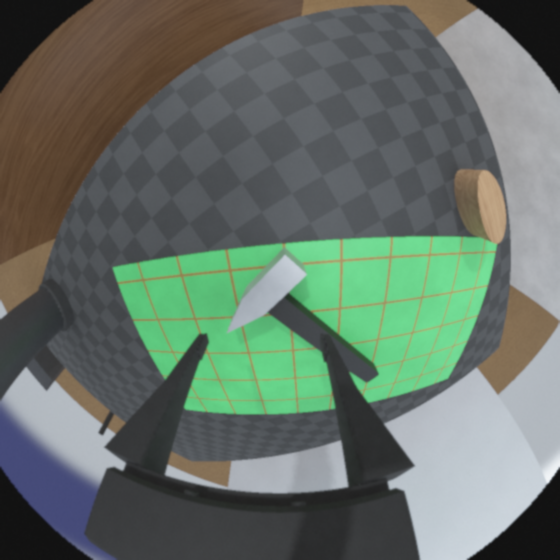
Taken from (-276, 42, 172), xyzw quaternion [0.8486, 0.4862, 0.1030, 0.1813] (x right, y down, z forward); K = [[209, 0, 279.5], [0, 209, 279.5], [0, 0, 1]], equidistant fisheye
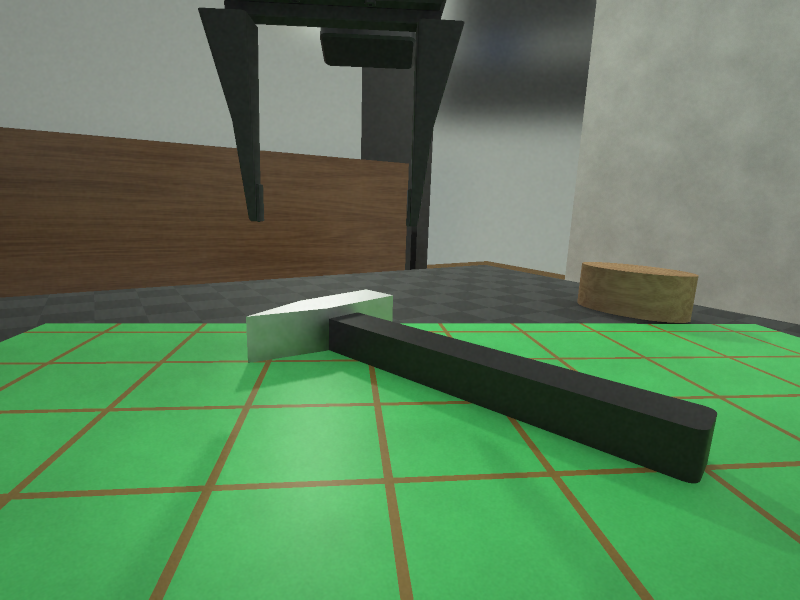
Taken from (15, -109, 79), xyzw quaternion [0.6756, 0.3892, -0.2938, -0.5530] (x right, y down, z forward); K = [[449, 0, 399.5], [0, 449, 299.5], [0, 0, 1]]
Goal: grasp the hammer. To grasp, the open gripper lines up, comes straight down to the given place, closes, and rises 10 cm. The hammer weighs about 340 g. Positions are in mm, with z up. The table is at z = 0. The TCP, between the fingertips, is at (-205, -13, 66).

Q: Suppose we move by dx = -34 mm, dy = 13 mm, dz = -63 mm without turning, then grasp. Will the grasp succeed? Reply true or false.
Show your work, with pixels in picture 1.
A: Open fingertips: (216, 257) and (303, 256)
Their height above the table: 4 mm
Way in: clear.
The fingers overlap it by 20 mm from their tips.
They meet a corner or a slope.
That's too steep for friction to hold.
Answer: false
